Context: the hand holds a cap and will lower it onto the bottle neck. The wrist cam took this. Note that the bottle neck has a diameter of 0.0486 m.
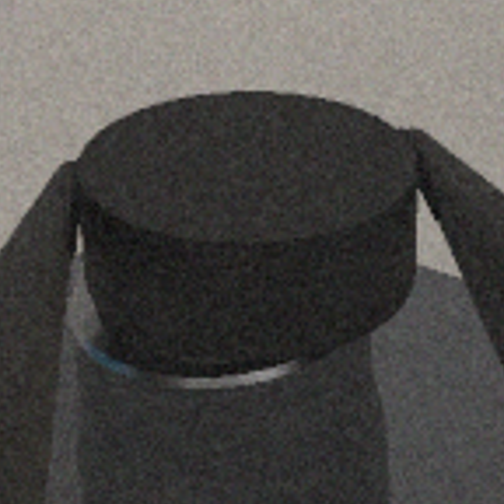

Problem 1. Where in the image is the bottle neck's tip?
(217, 286)

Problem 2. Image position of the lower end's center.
(248, 261)

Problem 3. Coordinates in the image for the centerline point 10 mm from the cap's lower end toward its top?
(247, 205)

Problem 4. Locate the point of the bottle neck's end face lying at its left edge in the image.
(74, 298)

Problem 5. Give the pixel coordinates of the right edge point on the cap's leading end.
(412, 255)

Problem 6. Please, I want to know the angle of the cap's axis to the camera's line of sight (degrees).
59

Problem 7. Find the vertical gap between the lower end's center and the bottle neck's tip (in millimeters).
4.0

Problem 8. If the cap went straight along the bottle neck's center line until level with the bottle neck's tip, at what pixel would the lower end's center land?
(250, 283)

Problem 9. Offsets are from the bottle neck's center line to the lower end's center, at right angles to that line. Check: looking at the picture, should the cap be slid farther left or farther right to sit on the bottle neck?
Farther left

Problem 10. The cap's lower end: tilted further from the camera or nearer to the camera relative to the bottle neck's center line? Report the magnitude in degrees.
0 deg
